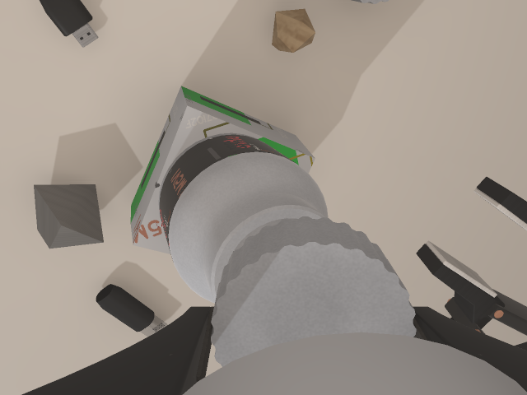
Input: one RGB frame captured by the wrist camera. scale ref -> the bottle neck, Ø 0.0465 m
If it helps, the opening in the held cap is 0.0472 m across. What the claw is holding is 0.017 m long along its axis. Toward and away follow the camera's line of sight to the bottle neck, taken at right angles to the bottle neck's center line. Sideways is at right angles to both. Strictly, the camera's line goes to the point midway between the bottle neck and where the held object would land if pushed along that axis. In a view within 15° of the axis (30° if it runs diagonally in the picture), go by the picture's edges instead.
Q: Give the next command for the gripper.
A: Tilt the held cap's tail end 14° right and 13° to the far side, pivoting on its leading end. Shift the held cap 1.2 mm left and 0.9 mm to the far side. Then push it straight on.
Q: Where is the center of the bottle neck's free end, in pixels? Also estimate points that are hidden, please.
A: (281,271)
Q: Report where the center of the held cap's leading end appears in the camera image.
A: (306,299)
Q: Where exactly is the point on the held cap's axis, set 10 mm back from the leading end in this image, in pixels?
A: (310,319)
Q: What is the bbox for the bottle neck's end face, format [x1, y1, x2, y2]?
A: [214, 208, 340, 329]
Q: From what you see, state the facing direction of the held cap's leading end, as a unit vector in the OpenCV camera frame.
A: [0.00, -0.31, 0.95]
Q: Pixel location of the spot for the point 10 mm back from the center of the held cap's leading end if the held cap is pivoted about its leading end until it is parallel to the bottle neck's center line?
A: (322,320)
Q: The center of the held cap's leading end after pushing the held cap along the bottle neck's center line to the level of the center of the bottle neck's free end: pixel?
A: (282,268)
